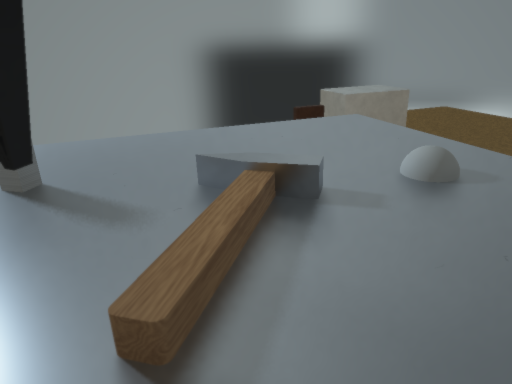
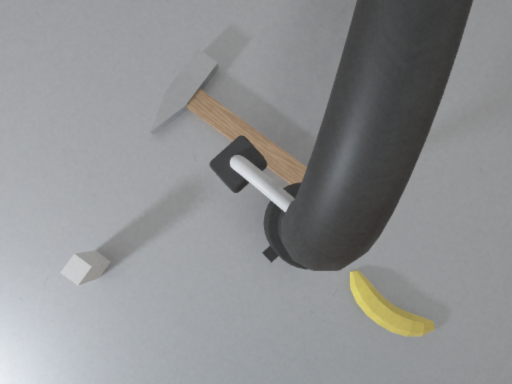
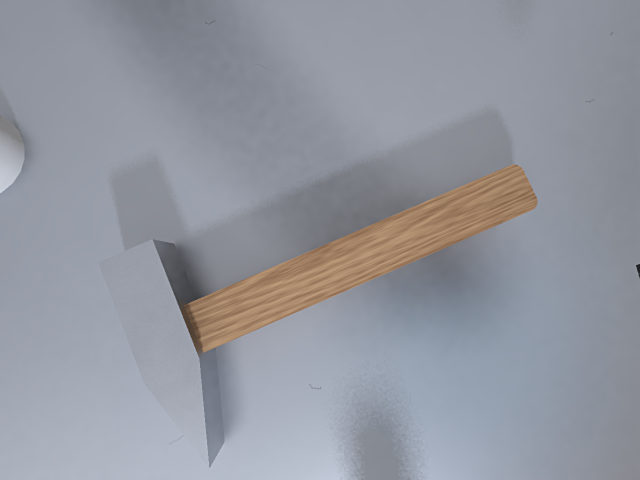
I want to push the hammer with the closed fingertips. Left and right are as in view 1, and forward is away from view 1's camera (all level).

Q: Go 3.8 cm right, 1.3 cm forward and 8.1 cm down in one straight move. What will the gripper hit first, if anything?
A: The hammer
